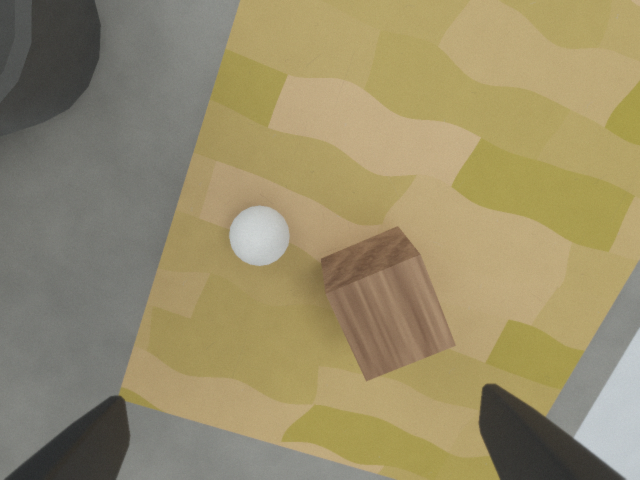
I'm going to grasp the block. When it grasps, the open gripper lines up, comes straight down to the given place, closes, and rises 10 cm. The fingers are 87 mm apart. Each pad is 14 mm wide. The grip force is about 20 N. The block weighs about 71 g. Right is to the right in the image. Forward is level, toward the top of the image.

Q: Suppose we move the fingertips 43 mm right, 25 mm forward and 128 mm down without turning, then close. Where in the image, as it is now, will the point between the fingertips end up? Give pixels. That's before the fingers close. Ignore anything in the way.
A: (388, 204)

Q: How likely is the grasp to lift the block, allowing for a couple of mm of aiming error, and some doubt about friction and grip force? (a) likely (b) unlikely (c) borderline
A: b
